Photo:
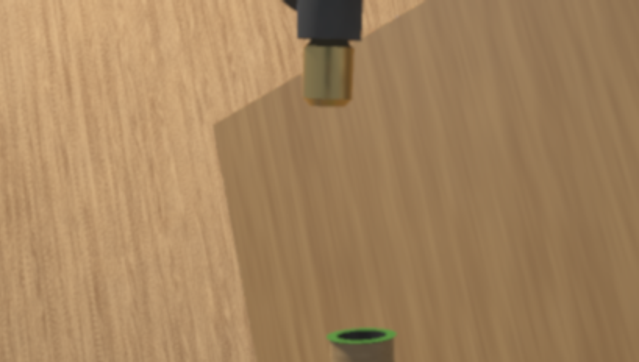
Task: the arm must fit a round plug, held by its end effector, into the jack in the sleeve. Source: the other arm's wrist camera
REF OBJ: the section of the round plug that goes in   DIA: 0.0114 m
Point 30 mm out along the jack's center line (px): [355, 205]

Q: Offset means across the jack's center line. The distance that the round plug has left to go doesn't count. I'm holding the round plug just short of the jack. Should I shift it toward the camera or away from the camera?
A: I should shift it toward the camera.
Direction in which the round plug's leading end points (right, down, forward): [-0.04, 0.93, 0.35]
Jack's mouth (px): [361, 335]
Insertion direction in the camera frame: [0.05, 0.96, 0.26]
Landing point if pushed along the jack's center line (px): [338, 330]
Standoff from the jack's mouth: 52 mm

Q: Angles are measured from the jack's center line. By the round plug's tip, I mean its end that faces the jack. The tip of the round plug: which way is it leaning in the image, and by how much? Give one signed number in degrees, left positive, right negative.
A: 5°

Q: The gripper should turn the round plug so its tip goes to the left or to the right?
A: So the tip goes to the right.

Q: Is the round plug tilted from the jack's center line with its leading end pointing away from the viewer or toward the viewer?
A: Away

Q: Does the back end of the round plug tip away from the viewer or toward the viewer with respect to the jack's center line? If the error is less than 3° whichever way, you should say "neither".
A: Toward
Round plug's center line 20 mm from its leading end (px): [330, 9]
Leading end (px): [327, 106]
